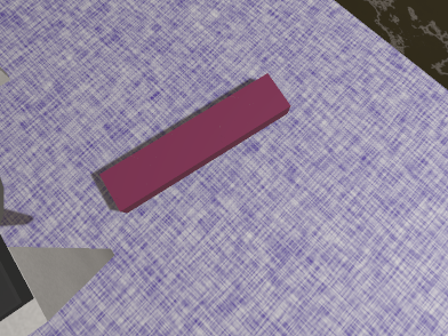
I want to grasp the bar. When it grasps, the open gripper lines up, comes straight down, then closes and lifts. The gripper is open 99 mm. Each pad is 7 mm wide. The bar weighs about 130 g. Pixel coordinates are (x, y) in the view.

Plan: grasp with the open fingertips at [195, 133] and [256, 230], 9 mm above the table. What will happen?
A finger hits the bar on the way in.
